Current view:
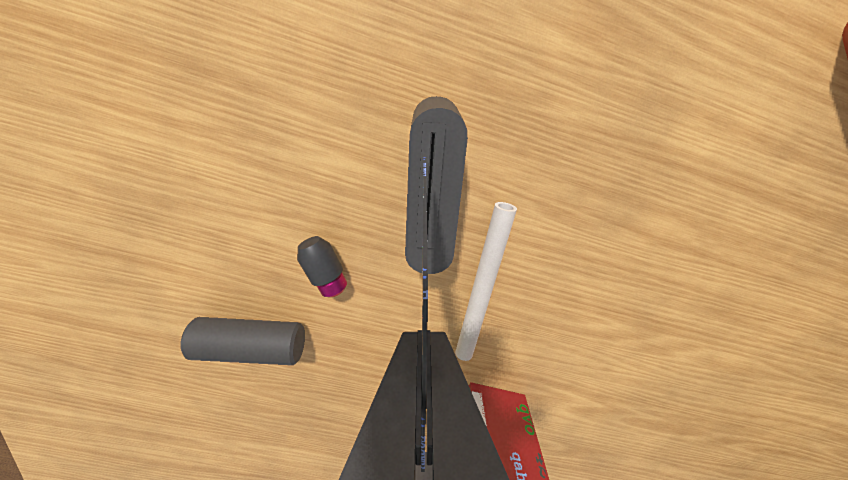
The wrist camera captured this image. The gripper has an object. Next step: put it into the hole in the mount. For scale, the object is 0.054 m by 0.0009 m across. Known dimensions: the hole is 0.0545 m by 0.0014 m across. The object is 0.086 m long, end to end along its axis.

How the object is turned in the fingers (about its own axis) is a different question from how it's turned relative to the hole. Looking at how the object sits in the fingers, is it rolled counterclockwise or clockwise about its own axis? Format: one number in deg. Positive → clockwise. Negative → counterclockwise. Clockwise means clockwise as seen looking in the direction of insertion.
0.5
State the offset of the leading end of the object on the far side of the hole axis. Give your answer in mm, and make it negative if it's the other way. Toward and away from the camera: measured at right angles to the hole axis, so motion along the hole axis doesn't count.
2
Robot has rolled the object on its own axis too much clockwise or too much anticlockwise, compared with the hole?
anticlockwise
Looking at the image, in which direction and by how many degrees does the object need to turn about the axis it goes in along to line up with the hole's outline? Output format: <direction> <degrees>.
clockwise 2.8
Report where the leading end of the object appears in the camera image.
[423, 217]
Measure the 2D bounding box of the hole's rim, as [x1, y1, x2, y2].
[424, 135, 434, 238]
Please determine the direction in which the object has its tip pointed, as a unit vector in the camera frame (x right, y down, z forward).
[0.00, -0.50, 0.87]
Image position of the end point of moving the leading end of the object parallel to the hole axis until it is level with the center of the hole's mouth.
[424, 194]
